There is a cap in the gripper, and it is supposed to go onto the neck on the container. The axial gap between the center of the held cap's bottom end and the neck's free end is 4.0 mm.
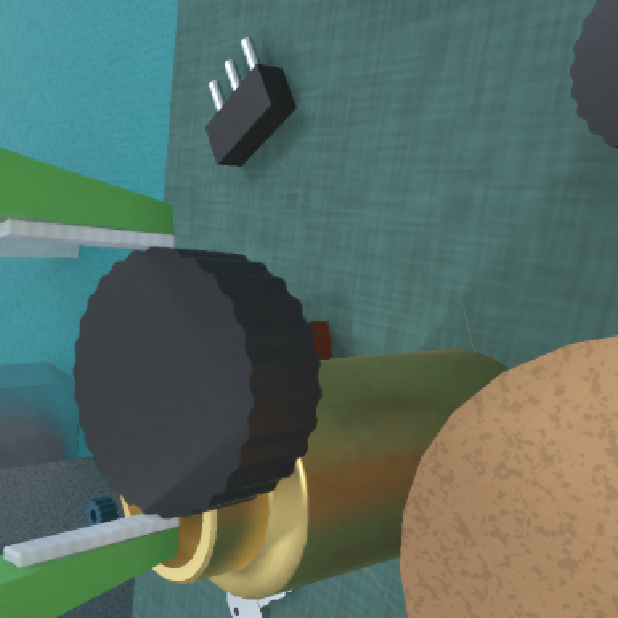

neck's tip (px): (160, 495)
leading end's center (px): (215, 378)
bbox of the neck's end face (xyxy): [119, 410, 210, 581]
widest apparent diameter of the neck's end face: 173 px
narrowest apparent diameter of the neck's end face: 87 px
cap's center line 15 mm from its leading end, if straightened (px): (148, 384)
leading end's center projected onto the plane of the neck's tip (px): (232, 376)
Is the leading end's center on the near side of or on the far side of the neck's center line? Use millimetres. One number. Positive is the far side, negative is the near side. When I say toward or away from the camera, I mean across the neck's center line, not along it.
-34
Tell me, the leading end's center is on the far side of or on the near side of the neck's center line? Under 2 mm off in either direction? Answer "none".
near side
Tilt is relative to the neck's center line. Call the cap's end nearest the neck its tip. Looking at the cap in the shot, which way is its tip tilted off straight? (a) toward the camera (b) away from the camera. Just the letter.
b
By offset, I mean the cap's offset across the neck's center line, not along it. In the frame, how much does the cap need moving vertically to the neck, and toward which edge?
23 mm, toward the bottom edge
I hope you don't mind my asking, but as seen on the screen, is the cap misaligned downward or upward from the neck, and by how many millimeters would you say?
Upward, 23 mm
